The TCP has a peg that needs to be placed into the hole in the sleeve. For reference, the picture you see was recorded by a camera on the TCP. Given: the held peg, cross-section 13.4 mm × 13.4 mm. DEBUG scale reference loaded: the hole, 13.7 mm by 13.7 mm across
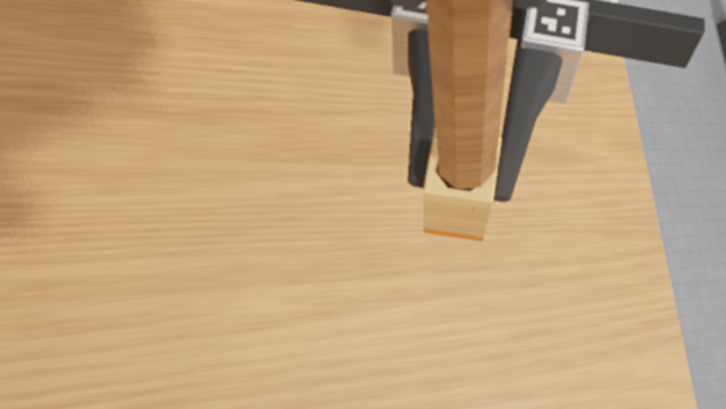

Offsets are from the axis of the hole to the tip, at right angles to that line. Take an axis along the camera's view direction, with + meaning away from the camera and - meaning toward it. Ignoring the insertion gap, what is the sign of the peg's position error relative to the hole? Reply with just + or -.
-
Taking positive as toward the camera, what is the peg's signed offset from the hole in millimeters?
+2 mm
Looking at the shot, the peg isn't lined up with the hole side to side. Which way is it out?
Right
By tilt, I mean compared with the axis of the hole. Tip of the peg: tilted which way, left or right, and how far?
2° to the right
